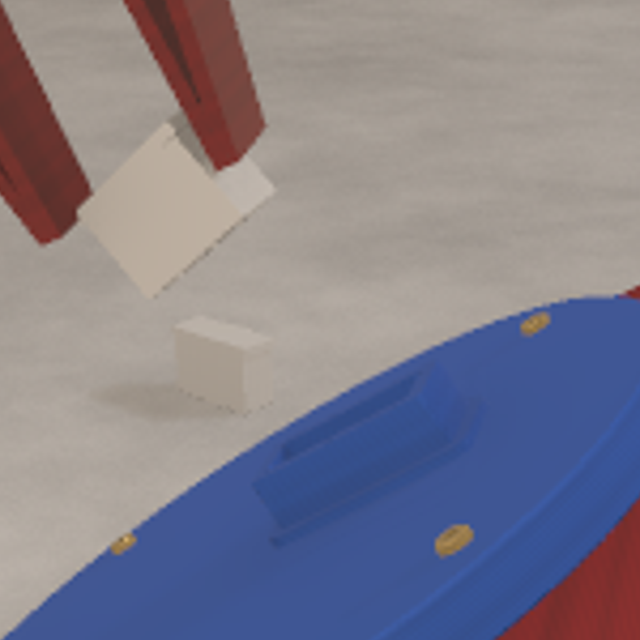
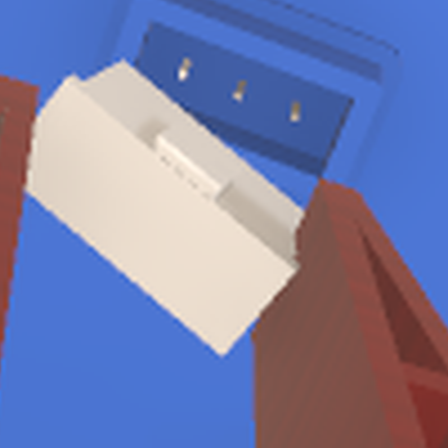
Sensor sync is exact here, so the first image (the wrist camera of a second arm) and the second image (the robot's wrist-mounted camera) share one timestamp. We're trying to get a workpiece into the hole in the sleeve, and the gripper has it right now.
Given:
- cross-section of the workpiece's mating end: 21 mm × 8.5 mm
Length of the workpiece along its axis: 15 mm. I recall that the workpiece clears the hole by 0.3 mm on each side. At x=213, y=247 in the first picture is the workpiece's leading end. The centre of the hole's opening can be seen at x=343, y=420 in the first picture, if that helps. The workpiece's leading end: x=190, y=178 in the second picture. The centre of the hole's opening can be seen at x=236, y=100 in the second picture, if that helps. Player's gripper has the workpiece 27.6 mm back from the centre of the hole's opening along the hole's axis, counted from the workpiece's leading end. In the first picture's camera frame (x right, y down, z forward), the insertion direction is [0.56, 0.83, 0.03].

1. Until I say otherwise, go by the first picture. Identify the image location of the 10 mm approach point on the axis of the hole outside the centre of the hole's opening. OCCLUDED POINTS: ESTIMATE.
x=300, y=355
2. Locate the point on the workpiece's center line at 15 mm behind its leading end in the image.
x=137, y=158
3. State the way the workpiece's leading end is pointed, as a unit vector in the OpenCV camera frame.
[0.64, 0.76, -0.10]
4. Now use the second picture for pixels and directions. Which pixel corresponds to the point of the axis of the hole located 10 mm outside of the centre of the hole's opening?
x=228, y=130
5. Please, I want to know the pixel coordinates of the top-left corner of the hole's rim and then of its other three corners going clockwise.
x=150, y=19, x=355, y=98, x=321, y=179, x=120, y=101
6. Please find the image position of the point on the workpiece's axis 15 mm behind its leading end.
x=145, y=217
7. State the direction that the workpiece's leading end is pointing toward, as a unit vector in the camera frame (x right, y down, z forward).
[0.23, -0.22, 0.95]
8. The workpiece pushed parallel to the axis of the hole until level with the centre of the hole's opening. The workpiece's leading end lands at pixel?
x=220, y=88
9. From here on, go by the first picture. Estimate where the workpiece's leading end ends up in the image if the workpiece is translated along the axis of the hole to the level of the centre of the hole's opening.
x=332, y=426
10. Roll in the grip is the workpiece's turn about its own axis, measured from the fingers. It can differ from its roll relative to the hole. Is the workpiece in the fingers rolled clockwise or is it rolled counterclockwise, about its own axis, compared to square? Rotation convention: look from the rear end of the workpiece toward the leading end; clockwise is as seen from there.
Clockwise
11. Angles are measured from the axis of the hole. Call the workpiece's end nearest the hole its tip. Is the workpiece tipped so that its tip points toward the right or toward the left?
Its tip points toward the right.
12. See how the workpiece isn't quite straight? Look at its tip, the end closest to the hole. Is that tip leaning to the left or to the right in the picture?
Right
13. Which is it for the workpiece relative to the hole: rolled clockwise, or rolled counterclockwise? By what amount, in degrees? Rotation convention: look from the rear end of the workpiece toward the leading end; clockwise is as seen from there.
Clockwise, 17°
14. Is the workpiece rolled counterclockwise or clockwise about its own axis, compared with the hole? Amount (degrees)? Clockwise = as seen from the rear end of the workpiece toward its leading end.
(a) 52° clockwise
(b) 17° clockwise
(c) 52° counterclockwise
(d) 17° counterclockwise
b
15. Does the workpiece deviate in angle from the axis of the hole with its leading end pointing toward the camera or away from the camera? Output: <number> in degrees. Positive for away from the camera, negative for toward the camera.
-7
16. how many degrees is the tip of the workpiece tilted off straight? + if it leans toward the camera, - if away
+7°
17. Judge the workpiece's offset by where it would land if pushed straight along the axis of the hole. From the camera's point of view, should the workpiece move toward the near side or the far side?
Toward the near side.
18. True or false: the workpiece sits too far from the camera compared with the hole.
True
